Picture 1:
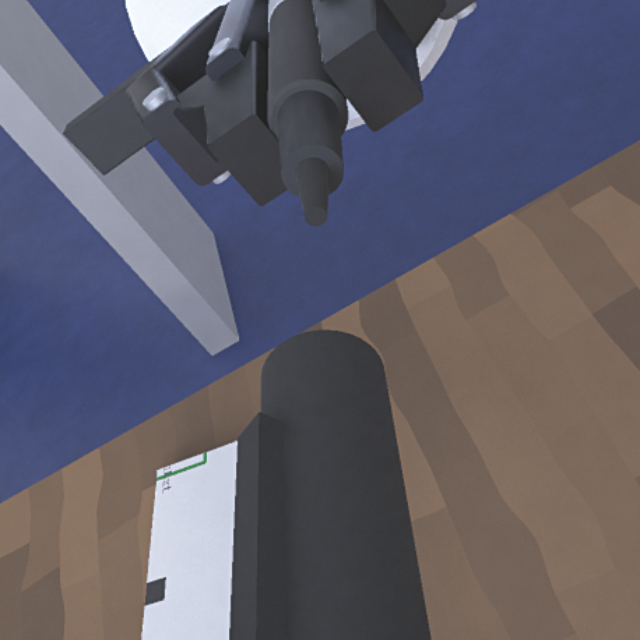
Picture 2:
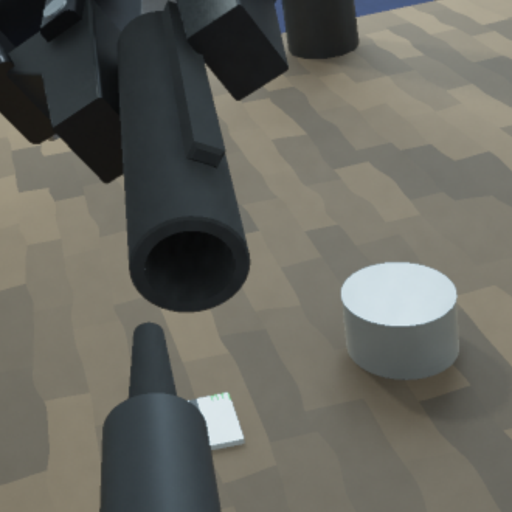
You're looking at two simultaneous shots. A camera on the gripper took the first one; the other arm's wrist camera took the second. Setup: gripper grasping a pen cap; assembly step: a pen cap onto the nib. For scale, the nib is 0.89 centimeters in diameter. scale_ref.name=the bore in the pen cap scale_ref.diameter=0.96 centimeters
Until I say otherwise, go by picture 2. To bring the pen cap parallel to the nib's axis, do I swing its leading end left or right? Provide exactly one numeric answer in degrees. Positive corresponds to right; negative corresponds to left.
-1

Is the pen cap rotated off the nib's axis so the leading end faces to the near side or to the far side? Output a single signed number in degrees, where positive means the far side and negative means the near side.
0

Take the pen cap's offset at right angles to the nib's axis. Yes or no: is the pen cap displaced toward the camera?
No

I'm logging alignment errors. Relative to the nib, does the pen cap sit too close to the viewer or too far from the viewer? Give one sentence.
It sits too far from the viewer.
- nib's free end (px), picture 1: (316, 216)
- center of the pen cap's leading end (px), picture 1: (322, 376)
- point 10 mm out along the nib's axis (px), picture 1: (319, 266)
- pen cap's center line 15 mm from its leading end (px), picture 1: (332, 491)
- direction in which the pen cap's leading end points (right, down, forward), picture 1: [-0.01, -0.52, 0.85]
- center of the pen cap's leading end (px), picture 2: (189, 267)
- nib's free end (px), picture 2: (148, 334)
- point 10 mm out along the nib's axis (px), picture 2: (143, 260)
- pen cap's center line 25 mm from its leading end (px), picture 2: (171, 144)
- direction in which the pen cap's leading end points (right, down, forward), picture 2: [0.01, 0.46, -0.89]
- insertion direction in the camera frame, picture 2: [0.00, 0.46, -0.89]
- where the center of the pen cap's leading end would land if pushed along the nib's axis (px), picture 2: (206, 392)
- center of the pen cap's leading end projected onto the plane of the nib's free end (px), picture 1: (315, 276)
